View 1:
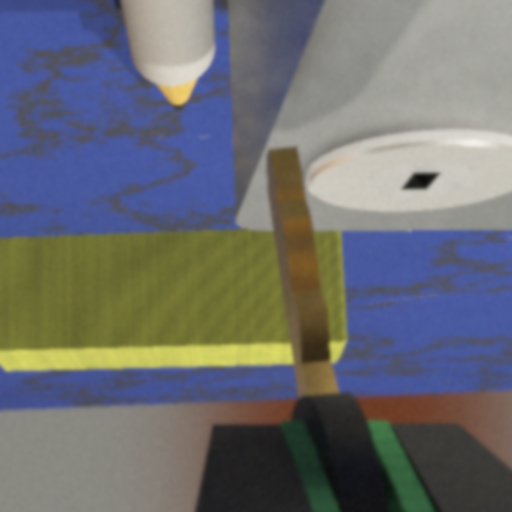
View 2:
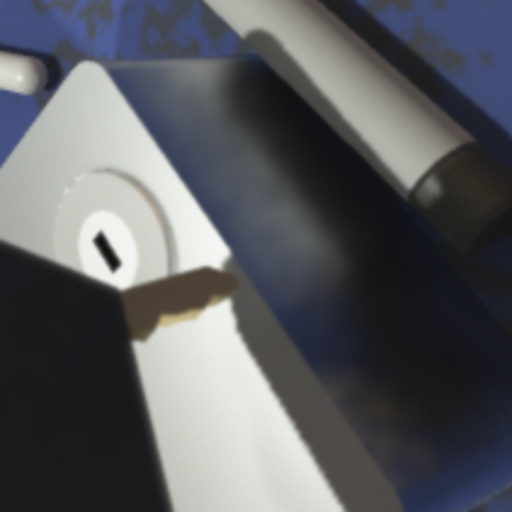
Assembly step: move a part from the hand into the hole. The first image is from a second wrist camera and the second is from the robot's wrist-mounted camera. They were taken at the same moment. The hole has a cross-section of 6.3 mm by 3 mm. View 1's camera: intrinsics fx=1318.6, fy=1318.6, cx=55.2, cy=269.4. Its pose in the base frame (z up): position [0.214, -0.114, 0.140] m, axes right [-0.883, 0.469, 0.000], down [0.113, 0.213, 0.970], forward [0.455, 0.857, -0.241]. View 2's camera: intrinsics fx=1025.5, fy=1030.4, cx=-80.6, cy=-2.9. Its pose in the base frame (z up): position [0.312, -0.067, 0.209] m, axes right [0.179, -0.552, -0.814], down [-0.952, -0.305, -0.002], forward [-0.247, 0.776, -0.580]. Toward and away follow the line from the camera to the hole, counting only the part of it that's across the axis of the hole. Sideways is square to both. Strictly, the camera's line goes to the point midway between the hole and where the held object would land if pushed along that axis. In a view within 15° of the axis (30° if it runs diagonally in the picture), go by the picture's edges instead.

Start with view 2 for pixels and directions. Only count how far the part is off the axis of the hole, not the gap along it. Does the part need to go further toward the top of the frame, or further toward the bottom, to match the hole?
Further toward the top

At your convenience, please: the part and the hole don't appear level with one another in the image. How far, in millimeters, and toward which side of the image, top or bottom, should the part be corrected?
Toward the top, 8.0 mm

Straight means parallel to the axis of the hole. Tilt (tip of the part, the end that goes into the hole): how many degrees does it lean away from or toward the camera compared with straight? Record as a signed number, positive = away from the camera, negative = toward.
-5.6°

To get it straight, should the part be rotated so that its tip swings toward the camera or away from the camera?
Away from the camera

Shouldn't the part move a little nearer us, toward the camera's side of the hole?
No

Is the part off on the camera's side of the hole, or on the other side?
the camera's side

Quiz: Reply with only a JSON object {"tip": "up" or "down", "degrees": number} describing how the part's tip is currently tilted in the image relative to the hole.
{"tip": "up", "degrees": 2.2}

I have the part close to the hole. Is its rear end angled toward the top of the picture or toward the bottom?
Bottom
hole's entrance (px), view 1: (420, 180)
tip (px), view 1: (281, 150)
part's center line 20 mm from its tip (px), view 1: (312, 353)
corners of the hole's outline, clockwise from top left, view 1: (413, 171), (441, 171), (426, 189), (400, 189)
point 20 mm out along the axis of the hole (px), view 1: (433, 361)
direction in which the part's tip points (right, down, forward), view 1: [-0.11, -0.97, 0.24]
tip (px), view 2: (231, 285)
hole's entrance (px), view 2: (107, 251)
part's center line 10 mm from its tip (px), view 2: (175, 302)
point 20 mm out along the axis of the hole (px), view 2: (5, 272)
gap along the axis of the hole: 2.2 mm
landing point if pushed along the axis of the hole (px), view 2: (242, 283)
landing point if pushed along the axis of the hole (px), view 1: (280, 128)
